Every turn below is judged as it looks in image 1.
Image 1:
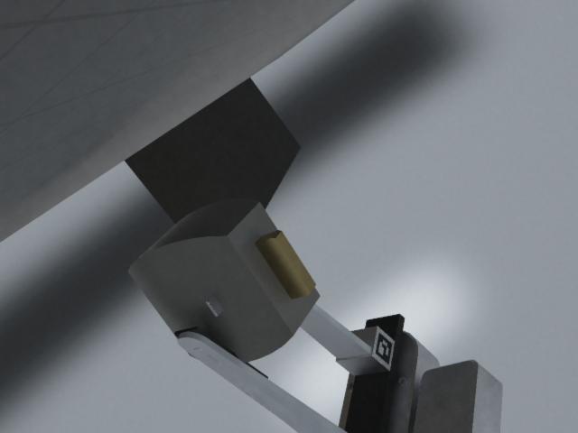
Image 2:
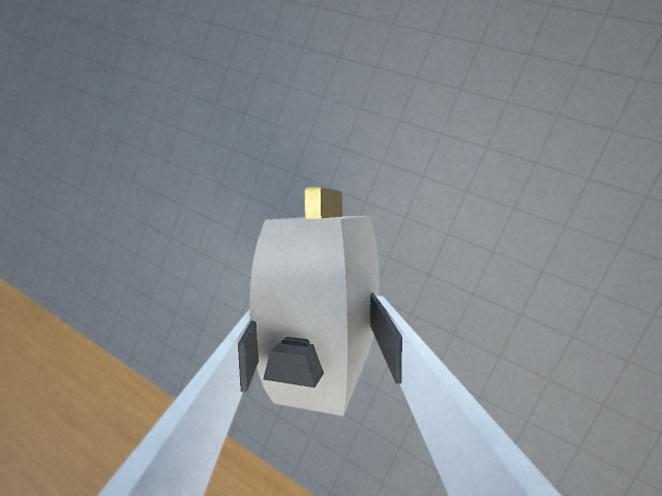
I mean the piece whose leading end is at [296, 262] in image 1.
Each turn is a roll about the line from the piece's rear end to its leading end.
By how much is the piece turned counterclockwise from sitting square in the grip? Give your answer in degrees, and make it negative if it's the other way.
-20
